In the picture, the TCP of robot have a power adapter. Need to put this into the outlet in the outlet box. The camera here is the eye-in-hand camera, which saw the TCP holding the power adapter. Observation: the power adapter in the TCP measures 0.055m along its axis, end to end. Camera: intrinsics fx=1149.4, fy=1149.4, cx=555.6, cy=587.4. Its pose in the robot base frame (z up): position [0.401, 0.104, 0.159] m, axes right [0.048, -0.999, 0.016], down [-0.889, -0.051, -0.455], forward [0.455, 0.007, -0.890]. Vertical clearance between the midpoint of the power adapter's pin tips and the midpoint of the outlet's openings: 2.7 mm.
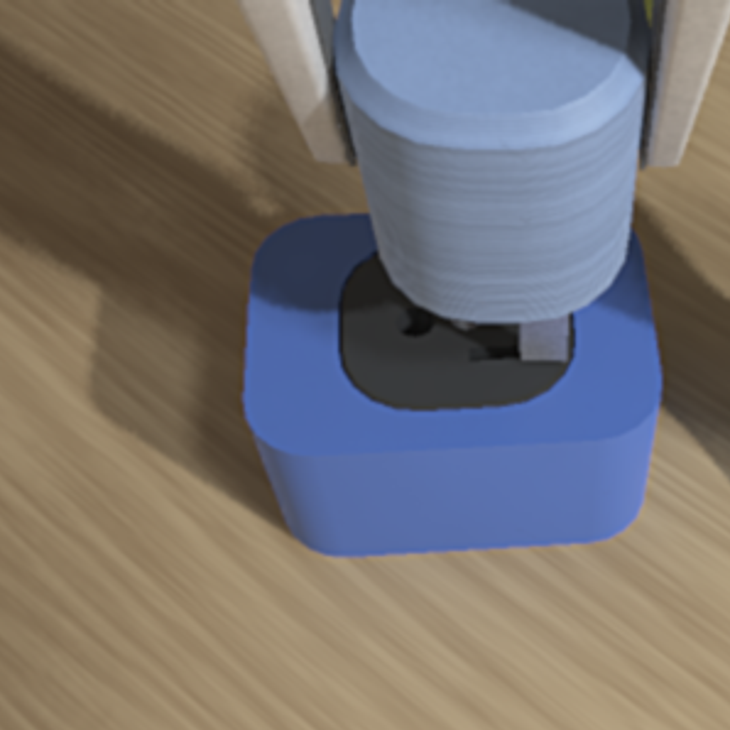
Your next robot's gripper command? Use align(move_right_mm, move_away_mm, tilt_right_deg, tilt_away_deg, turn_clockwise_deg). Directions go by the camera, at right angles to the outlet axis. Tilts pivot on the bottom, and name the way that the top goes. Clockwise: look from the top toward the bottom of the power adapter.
align(-7.4, 2.1, 1, 9, -5)
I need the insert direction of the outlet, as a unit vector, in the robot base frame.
[0.00, 0.00, -1.00]
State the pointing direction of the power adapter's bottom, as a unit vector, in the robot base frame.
[0.17, 0.00, -0.99]
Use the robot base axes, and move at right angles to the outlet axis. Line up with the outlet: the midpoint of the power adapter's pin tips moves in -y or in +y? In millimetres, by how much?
+y, 7.6 mm
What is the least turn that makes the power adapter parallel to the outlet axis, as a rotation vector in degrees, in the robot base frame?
[0, 10, 0]
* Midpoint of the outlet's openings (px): (456, 320)
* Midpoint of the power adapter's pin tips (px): (508, 316)
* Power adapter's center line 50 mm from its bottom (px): (493, 52)
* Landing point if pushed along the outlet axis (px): (508, 328)
